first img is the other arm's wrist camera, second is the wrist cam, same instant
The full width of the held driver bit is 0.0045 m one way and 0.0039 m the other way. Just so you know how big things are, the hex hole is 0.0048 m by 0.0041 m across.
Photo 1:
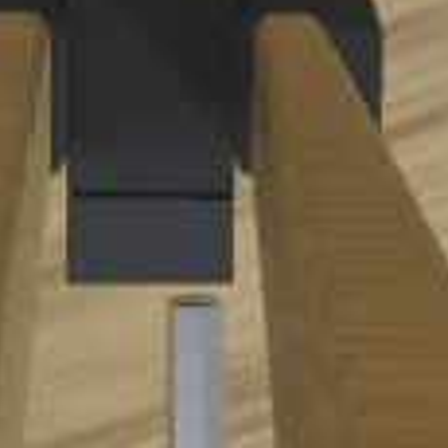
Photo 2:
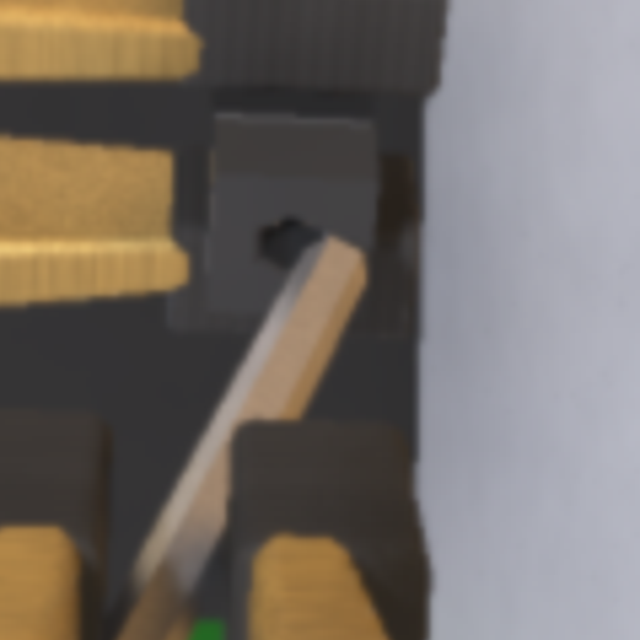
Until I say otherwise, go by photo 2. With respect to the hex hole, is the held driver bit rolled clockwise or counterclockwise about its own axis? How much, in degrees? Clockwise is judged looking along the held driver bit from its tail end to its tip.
counterclockwise, 13°

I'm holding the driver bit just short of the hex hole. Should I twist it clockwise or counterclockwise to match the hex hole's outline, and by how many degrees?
Clockwise, 13 degrees.

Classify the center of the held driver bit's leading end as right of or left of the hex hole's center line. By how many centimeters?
right, 0.30 cm

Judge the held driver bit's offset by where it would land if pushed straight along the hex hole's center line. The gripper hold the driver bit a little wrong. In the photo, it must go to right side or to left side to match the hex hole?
Left side

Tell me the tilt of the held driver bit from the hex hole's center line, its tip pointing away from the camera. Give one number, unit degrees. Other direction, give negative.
+3

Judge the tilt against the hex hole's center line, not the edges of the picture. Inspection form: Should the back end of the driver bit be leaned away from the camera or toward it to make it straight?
The back end should be leaned 3° away from the camera.

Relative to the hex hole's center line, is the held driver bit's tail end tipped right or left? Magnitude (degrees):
left, 18°

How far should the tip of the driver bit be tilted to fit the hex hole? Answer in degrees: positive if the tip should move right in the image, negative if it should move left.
-18°

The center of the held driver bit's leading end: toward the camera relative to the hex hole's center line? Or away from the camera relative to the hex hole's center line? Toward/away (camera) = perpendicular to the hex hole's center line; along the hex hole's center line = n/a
toward

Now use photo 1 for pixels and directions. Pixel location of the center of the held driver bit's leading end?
(194,297)

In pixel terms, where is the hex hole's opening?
(150,245)

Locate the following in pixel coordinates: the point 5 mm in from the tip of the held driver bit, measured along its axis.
(195,369)

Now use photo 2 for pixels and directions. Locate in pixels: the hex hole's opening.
(291,247)

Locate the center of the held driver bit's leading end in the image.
(337,262)

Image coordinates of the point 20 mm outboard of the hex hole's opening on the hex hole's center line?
(294,449)

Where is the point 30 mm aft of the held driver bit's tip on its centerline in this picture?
(180,566)

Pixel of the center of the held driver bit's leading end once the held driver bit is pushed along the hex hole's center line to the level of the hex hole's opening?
(335,210)

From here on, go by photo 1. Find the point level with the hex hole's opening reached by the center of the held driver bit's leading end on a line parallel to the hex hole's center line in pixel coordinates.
(195,226)

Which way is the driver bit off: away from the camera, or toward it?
away

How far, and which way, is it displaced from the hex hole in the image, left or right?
3.3 mm right
